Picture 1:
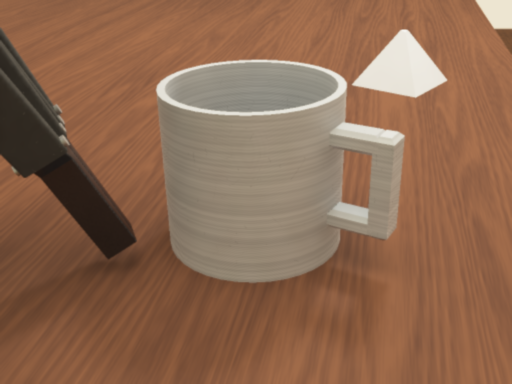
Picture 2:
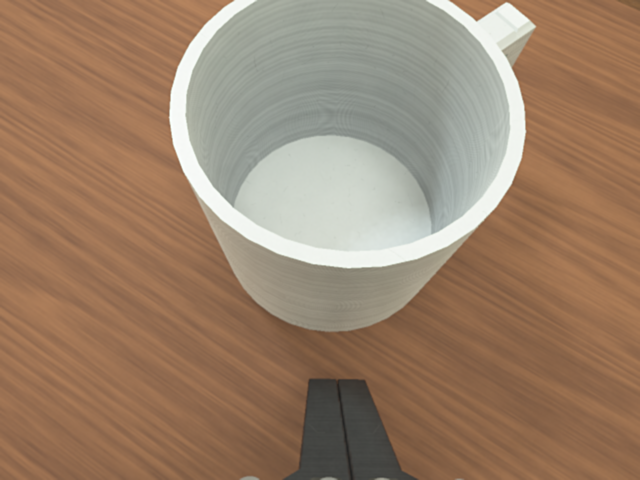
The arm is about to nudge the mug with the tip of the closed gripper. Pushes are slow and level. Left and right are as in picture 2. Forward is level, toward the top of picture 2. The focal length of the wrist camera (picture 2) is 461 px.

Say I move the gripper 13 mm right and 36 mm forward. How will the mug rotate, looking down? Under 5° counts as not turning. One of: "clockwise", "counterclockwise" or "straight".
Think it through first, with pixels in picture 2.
The push goes from (336, 402) to (373, 291).
In picture 2, it goes mostly up.
The center of mass is at (350, 177). Projected to the push's height, it's at (345, 204).
The push's line passes right of the center of mass.
Pushing up, right of the center of mass, turns it counterclockwise.
Answer: counterclockwise

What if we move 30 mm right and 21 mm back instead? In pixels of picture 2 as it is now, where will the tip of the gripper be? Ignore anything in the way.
(434, 476)

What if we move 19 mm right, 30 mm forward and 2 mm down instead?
(389, 311)
